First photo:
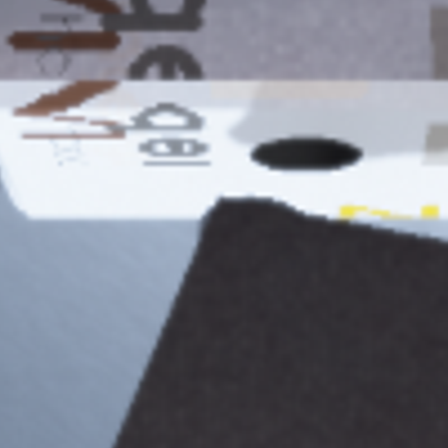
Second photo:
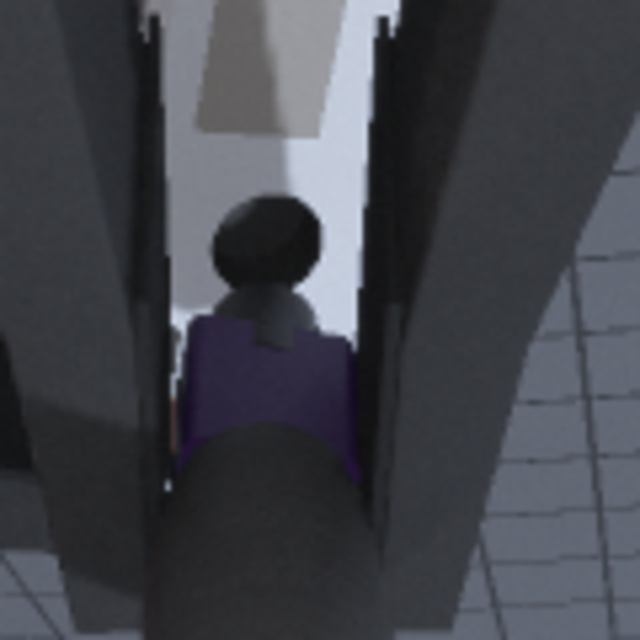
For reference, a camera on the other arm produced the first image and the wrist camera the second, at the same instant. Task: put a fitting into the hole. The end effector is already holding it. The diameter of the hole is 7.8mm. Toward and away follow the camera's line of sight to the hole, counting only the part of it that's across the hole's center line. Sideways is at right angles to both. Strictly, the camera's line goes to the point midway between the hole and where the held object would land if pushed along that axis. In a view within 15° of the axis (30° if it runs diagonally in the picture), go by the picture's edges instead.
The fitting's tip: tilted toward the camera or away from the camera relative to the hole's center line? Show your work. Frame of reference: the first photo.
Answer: If it were straight, the fitting would be seen about 73° from end-on
It's seen about 61° from end-on
Its back end leans 73 - 61 = 12° toward the camera, so its tip points away from the camera
So: away
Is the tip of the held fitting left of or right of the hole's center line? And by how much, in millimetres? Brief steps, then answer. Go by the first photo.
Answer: Tip at (253, 222), hole at (306, 155)
Gap along the axis ≈ 5.0 mm
Pushed straight in, it lands at (254, 151)
Its miss has a component of 51.8 px left
Scale that way ≈ 14.62 px/mm
Offset = 51.8 / 14.62 = 3.5 mm
So: left, 3.5 mm
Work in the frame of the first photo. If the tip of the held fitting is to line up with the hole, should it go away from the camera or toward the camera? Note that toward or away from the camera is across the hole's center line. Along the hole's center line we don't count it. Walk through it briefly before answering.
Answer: The first photo: tip at (253, 222), hole at (306, 155)
The second photo: tip at (263, 328), hole at (267, 246)
Let g be the gap along the axis, d the offset away from the first photo's camera, and s the offset to the right in the first photo
s ≈ -3.5 mm
In the first photo it looks 4.5 mm out along the axis: 0.95 g + 0.32 d = 4.5
In the second photo it looks -2.6 mm across the axis (right is positive): 0.84 d + 0.54 s = -2.6
Solving: g = 5.0 mm, d = -0.8 mm
So: away
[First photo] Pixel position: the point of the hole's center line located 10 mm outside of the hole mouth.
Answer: (306, 296)
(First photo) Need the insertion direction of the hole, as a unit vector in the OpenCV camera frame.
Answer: [0.00, -0.95, 0.30]
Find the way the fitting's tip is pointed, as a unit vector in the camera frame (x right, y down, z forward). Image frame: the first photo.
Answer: [0.02, -0.87, 0.50]
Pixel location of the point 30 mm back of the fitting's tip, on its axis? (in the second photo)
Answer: (264, 595)
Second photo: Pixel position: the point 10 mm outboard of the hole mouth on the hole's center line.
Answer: (301, 320)
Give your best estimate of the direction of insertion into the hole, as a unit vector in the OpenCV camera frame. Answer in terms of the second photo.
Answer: [-0.22, -0.62, 0.76]
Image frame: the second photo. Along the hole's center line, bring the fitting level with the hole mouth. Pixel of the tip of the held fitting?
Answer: (247, 291)
